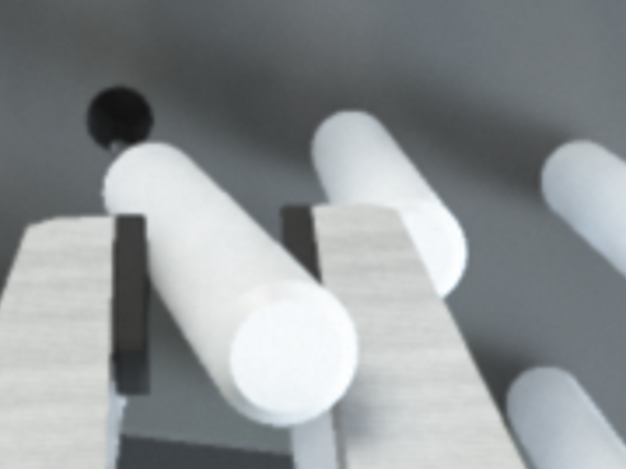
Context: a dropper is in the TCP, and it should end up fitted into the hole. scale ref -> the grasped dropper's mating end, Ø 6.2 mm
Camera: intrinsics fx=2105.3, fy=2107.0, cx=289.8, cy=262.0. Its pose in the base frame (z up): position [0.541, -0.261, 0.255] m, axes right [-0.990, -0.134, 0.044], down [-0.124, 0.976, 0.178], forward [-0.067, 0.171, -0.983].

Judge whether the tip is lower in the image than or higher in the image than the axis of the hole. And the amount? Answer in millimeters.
lower, 1.2 mm
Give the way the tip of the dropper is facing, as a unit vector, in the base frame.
[0.14, 0.01, -0.99]
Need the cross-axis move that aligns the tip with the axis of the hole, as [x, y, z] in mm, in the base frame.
[0.3, -1.2, 0.0]
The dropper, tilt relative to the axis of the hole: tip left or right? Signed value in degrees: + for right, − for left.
-8
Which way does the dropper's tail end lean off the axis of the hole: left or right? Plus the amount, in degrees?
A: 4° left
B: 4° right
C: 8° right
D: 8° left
C
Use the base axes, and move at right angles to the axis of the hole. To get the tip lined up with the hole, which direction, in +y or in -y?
-y
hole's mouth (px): (119, 119)
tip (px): (116, 147)
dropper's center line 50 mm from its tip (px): (183, 230)
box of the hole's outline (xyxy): [85, 86, 153, 153]
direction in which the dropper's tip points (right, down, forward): [-0.18, -0.18, 0.97]
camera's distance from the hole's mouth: 22.4 cm
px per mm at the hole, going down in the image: 9.4
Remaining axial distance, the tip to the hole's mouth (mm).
Can't tell exactly when looking along the axis: probably 11 to 34 mm. A side view would help.
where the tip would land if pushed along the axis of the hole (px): (121, 131)
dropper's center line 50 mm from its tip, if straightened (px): (92, 229)
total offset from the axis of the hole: 1.3 mm
